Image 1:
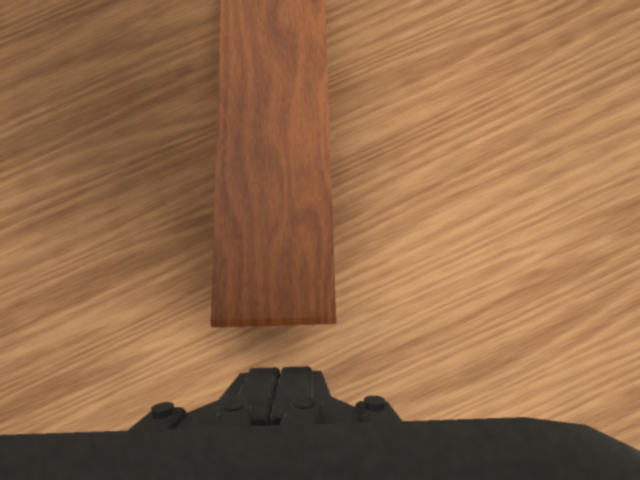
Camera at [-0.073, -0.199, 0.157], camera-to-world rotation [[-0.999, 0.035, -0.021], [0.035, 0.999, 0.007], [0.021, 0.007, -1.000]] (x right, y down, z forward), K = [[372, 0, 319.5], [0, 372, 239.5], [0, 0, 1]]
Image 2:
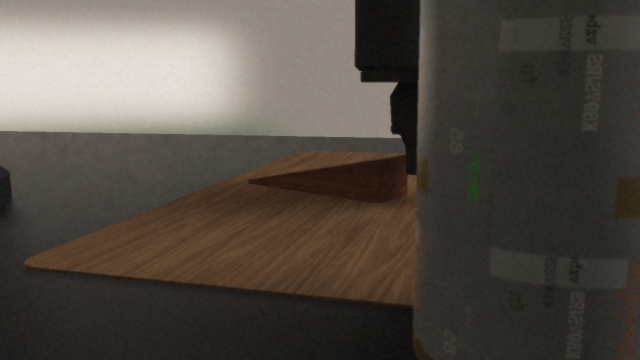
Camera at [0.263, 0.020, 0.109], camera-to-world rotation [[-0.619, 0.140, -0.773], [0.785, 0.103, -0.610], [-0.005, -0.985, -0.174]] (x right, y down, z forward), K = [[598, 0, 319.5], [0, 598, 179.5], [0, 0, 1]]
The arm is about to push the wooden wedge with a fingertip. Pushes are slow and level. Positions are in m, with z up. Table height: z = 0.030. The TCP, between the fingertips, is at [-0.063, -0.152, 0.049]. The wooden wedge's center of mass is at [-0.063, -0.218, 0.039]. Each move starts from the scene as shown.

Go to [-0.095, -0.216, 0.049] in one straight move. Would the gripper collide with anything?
Yes.

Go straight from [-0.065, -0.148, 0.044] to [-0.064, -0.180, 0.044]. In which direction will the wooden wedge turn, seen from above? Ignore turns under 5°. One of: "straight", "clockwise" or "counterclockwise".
straight

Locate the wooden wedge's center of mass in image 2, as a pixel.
[341, 178]

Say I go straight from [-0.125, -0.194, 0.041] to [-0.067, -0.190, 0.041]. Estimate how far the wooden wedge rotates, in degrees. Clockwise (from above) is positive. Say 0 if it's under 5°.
29

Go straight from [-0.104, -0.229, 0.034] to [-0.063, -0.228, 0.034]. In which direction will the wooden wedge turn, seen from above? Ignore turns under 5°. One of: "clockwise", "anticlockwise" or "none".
anticlockwise

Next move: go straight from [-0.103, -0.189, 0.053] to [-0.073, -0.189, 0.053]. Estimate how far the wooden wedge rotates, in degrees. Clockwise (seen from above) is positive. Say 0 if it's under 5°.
17

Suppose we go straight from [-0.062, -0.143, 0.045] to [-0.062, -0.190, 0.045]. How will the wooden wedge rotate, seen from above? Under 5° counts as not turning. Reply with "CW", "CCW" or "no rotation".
no rotation

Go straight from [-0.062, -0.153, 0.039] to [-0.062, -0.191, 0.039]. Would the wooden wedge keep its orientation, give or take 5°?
Yes

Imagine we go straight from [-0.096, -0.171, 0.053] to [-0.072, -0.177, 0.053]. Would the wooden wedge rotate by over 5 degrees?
Yes

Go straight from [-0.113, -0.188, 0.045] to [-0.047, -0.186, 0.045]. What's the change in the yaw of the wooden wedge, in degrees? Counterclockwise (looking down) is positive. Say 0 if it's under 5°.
-45
